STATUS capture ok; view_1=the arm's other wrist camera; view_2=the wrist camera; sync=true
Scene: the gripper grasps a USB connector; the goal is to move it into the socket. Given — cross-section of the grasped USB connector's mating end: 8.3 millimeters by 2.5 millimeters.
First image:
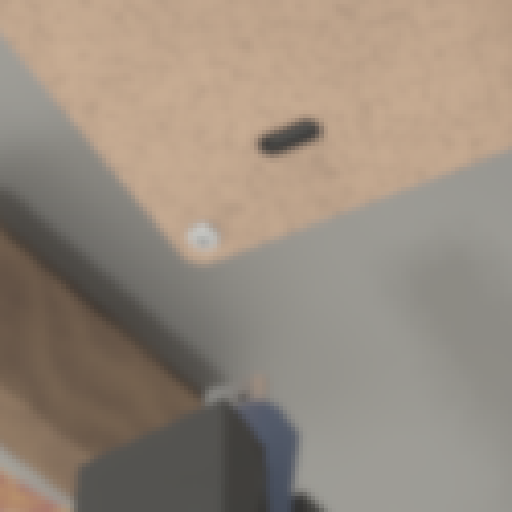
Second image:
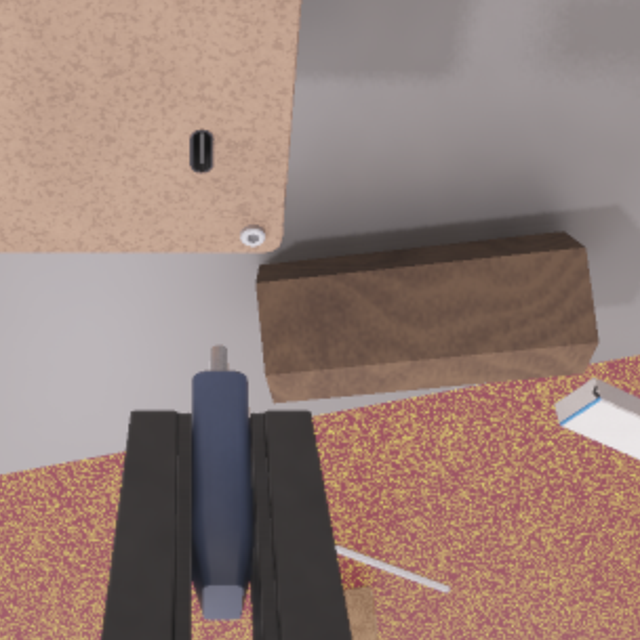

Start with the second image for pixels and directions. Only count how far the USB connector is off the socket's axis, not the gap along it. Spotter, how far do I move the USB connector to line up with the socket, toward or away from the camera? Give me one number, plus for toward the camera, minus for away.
+3 mm
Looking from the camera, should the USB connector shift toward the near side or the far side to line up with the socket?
Near side
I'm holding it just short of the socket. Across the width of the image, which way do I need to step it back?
To the left.
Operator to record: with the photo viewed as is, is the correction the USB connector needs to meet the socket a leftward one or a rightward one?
Leftward
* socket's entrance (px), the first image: [289, 137]
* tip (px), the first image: [238, 387]
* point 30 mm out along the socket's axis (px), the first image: [264, 291]
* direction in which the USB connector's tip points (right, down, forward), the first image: [0.15, -0.67, 0.72]
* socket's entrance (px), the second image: [201, 151]
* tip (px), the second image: [218, 361]
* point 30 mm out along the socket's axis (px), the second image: [202, 283]
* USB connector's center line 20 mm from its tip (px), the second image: [220, 479]
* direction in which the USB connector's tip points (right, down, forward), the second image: [0.00, -0.74, 0.67]
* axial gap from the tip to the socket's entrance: 42 mm
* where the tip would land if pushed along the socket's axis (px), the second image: [215, 165]
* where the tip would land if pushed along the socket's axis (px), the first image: [278, 158]
